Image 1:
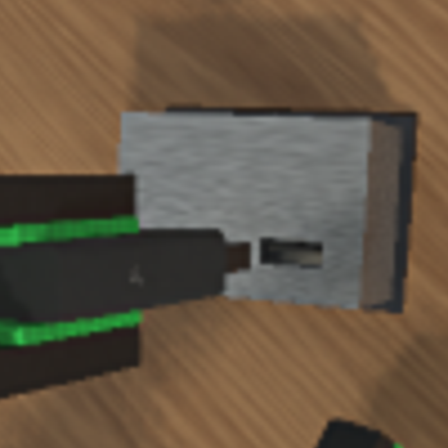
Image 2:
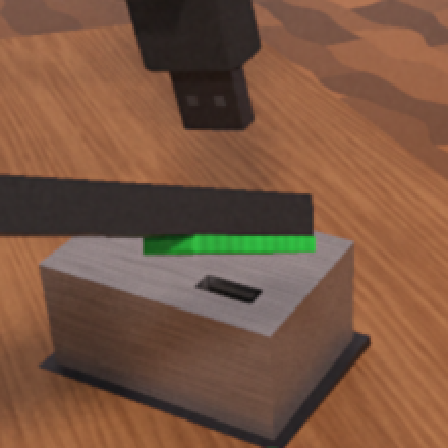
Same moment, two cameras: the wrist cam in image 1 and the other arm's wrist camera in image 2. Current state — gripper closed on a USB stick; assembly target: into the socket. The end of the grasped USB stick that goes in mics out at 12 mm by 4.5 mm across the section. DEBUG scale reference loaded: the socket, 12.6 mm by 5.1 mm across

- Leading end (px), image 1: (219, 255)
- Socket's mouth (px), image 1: (290, 253)
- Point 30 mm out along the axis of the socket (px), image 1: (229, 259)
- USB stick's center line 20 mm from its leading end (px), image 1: (144, 265)
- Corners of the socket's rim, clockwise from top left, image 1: (260, 237), (323, 242), (321, 269), (258, 264)
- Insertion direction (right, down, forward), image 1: [0.46, 0.03, 0.89]
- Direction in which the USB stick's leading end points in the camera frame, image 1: [0.61, -0.01, 0.80]
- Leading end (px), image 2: (219, 125)
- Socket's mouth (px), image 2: (228, 289)
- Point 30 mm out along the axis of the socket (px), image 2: (219, 147)
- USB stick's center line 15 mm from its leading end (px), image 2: (199, 43)
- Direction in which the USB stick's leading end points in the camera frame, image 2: [0.18, 0.83, 0.52]
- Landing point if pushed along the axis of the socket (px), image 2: (229, 286)
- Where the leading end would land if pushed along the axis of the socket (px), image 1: (289, 249)

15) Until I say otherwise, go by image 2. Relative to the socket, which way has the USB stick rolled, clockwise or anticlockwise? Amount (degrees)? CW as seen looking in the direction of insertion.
4 degrees anticlockwise

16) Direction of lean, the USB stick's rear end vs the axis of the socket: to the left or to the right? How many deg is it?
10 degrees left

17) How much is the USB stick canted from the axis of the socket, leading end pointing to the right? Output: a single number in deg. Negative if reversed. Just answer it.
10
